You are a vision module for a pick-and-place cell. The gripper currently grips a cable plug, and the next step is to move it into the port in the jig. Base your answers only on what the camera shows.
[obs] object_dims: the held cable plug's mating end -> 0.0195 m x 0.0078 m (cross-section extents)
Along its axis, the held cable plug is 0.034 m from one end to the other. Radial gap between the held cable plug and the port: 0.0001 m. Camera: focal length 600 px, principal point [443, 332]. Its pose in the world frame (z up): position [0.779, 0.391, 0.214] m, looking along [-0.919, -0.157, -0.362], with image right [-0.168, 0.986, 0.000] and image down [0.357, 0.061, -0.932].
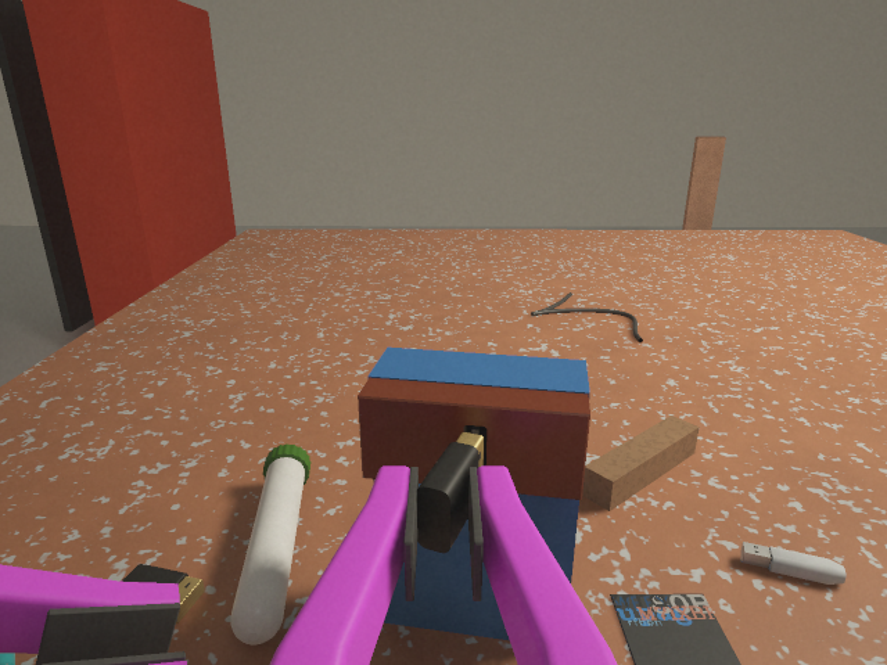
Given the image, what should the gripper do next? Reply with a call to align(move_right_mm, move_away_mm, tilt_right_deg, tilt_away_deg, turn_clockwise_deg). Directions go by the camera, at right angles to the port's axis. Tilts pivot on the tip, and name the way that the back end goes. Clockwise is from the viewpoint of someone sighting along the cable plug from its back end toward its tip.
align(0.2, 1.2, 12, -2, 0)
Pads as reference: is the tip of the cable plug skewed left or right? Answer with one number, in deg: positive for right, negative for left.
22
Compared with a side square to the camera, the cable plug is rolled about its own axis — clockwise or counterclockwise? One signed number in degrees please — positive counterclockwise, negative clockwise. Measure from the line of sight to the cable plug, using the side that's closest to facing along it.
26
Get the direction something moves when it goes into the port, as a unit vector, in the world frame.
[-1.00, 0.00, 0.00]
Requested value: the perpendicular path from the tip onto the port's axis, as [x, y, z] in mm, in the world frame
[0.0, 0.0, -1.2]
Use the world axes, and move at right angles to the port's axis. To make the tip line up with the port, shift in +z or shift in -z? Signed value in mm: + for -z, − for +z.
1.2
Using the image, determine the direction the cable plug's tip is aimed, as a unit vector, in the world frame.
[-0.98, 0.21, 0.00]
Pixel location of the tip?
[472, 458]
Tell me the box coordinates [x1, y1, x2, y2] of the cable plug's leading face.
[461, 431, 484, 486]
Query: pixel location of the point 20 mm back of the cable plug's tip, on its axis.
[450, 493]
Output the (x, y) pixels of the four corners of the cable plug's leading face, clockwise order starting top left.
[461, 431], [484, 435], [482, 486], [461, 480]
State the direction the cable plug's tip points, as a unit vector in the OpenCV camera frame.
[0.37, -0.34, 0.86]
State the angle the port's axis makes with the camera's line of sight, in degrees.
33
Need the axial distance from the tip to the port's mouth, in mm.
6.9
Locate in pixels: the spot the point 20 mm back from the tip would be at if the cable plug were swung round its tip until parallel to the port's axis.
[464, 495]
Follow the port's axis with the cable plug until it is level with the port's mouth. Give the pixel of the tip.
[474, 447]
